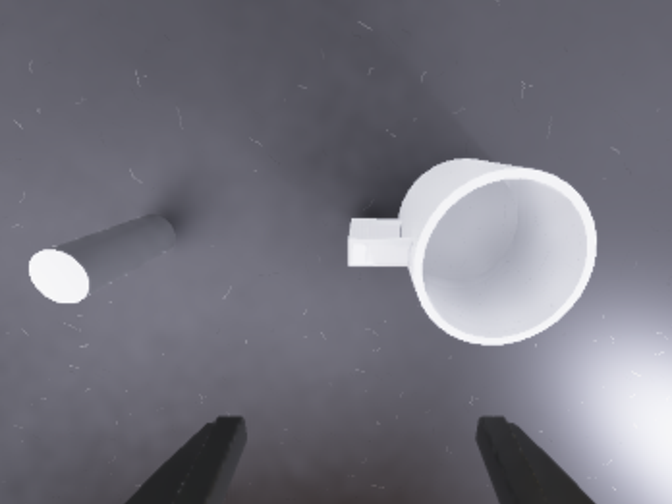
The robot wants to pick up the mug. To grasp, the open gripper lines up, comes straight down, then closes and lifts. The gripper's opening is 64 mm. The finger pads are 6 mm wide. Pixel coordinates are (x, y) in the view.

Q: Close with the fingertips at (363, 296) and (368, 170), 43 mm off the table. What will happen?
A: It's held firmly, and lifts cleanly.
